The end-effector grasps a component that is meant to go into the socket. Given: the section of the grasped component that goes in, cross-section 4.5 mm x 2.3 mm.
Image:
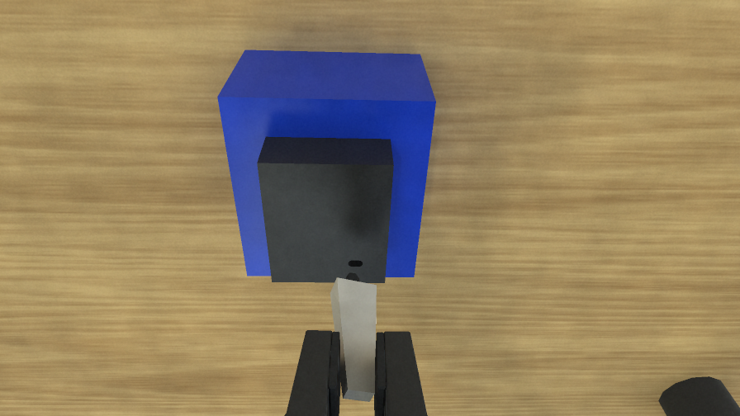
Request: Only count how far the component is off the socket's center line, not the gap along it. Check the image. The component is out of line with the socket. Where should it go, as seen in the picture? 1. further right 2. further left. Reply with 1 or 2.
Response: 1
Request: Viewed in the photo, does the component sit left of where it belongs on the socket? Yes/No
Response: Yes
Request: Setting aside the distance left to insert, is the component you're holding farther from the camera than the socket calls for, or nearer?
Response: Nearer
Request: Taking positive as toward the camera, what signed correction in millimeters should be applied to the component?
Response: -4.6 mm
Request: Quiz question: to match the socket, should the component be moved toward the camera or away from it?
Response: Away from it
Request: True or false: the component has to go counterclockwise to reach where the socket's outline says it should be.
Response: True.
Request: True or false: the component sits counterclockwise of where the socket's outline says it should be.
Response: False.
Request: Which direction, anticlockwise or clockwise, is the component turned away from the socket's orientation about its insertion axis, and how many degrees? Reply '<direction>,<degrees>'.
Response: clockwise,17
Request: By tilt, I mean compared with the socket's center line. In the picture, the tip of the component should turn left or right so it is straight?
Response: right
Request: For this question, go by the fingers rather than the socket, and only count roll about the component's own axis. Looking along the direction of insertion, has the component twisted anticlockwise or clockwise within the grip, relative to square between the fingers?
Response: clockwise
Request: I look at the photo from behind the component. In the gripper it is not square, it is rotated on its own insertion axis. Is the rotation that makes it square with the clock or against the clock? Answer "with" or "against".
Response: against
